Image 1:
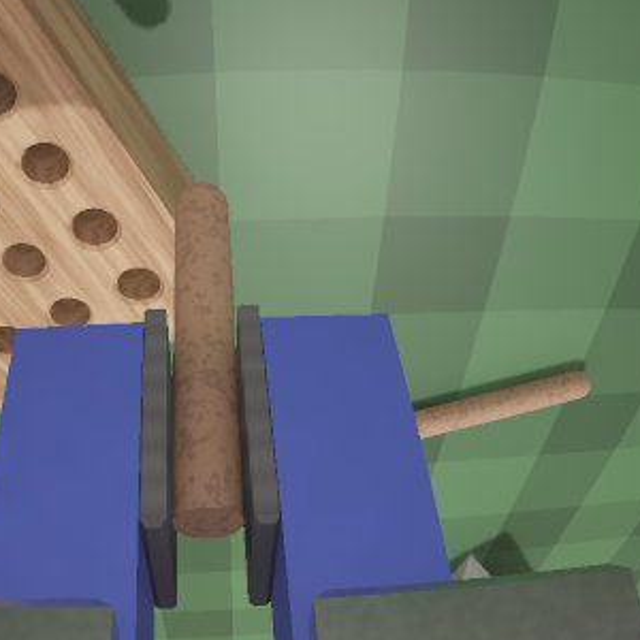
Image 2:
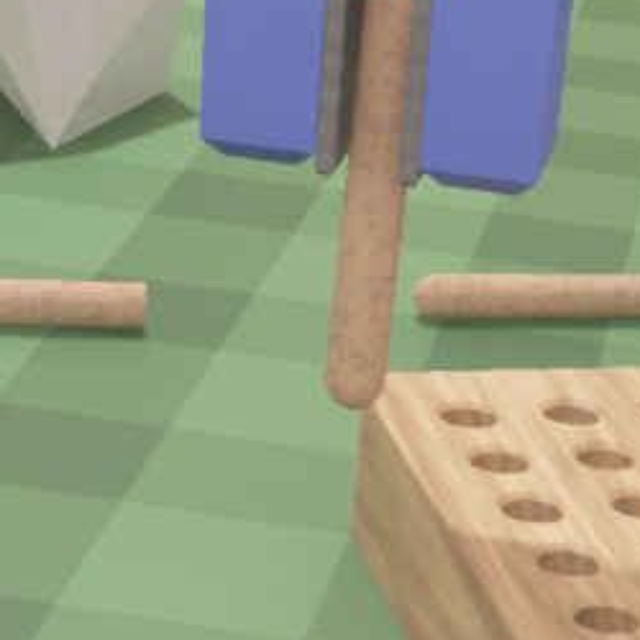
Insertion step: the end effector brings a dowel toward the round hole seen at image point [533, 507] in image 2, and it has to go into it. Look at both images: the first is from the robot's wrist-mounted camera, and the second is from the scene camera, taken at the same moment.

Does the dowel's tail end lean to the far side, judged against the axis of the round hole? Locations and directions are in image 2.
yes

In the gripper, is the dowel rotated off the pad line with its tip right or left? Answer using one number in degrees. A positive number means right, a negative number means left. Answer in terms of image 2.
-1

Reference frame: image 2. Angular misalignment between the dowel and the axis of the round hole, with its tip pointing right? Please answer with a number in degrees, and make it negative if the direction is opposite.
-2

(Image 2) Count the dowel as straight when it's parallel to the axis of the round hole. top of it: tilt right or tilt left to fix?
left

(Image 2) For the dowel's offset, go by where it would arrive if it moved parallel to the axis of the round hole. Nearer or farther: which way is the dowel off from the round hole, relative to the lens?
Farther

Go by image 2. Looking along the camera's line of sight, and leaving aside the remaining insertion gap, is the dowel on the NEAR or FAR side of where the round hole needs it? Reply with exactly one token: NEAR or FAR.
FAR

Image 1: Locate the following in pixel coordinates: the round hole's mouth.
[44, 166]

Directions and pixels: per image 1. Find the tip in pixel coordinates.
[201, 192]

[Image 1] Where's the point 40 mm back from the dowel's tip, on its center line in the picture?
[207, 517]

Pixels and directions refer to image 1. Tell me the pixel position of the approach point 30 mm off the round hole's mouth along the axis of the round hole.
[6, 341]

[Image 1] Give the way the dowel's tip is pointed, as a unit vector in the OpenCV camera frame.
[0.00, -0.83, 0.56]

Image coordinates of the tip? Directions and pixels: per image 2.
[351, 407]

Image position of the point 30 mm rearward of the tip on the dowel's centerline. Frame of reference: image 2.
[386, 98]

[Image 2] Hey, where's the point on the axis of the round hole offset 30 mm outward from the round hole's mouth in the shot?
[568, 212]

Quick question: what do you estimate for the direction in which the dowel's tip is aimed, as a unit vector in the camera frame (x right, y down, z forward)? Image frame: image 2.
[-0.12, 0.89, 0.44]

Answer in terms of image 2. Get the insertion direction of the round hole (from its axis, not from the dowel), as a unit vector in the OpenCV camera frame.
[-0.08, 0.85, 0.51]

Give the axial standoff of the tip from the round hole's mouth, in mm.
8 mm

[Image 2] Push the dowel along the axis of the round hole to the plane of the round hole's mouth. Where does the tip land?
[346, 478]

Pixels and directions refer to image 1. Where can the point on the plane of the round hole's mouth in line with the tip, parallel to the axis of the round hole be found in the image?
[199, 157]

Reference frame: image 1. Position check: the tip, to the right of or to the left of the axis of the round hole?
right

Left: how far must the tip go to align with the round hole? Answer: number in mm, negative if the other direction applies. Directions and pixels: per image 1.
19

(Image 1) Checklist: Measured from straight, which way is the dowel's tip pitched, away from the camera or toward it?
The tip is pitched 5° toward the camera.

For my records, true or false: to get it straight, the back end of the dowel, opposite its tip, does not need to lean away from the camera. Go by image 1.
True
